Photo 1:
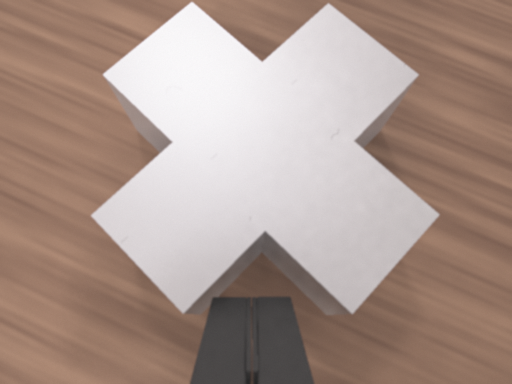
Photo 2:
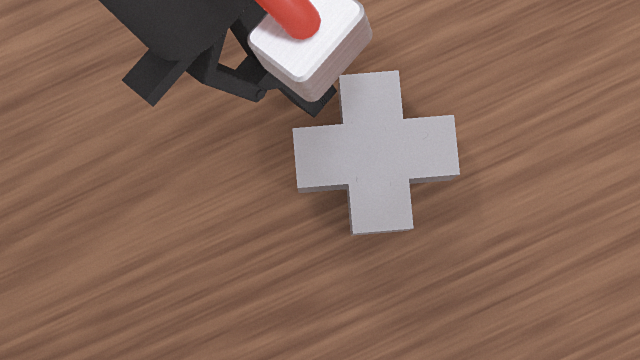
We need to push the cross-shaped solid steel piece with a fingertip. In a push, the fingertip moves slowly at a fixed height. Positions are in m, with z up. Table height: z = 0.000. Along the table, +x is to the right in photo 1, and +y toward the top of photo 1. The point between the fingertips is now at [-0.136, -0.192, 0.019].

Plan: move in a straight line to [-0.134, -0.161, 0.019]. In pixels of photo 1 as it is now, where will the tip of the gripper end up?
[261, 201]

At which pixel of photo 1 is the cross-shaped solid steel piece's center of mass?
[262, 165]

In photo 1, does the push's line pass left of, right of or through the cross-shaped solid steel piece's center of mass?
Through it

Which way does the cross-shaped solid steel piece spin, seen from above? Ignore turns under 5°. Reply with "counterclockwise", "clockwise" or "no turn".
no turn

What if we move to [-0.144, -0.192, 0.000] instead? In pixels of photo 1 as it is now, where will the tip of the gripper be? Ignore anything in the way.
[222, 327]
